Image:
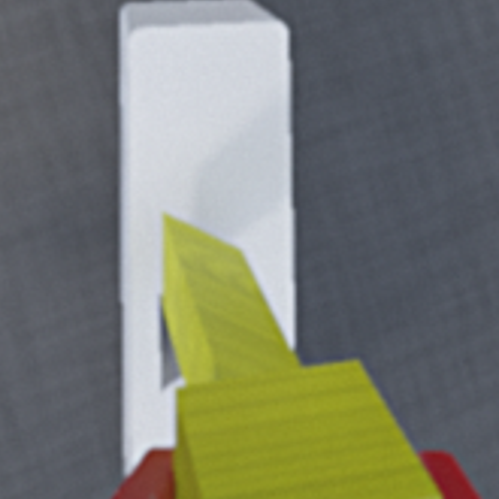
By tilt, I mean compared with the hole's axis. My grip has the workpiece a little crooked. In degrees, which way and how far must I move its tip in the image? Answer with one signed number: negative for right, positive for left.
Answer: -2°

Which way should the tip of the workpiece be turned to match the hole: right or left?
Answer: Right

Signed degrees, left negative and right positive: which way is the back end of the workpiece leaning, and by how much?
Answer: +2°

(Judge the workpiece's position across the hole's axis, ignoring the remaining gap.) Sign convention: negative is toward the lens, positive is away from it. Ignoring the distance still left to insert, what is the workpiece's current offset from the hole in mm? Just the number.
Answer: -17.3

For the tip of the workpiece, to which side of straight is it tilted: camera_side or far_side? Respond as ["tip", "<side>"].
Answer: ["tip", "camera_side"]
